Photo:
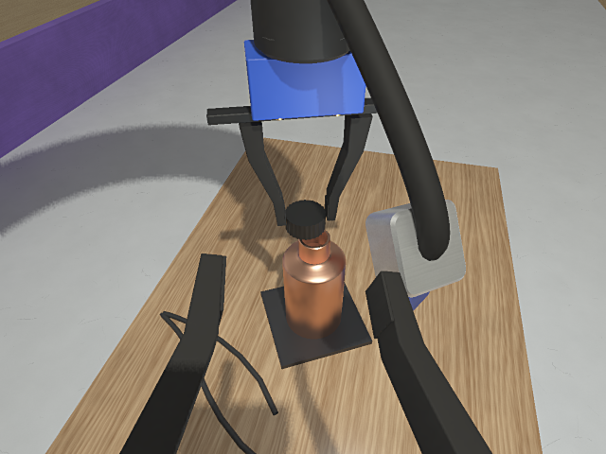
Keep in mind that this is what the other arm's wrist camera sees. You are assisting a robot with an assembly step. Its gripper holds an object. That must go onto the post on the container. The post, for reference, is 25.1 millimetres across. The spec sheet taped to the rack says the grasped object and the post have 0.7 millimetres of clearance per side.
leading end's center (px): (305, 226)
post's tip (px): (314, 237)
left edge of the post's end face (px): (299, 237)
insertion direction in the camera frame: [0.00, 0.73, 0.68]
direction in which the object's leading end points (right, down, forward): [-0.01, 0.73, 0.69]
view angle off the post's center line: 46°
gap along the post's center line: 10.3 mm
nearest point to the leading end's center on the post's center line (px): (314, 227)
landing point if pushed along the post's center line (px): (305, 235)
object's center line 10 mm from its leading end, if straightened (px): (305, 216)
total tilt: 0°
